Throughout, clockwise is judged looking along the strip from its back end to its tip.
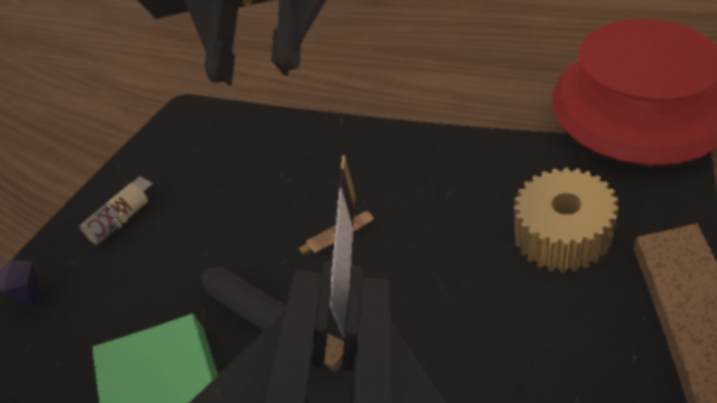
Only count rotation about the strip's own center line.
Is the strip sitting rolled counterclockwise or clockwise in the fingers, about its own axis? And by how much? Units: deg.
Counterclockwise, 14.7 deg
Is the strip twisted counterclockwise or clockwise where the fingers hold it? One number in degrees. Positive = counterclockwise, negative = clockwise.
+14.7
